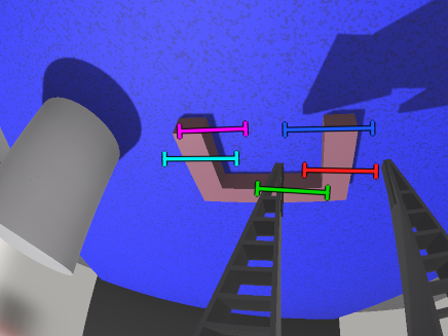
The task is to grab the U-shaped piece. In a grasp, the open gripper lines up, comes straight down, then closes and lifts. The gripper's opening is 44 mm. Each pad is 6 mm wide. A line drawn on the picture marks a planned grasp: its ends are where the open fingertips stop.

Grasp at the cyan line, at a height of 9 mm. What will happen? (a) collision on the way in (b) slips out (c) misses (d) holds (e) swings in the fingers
d
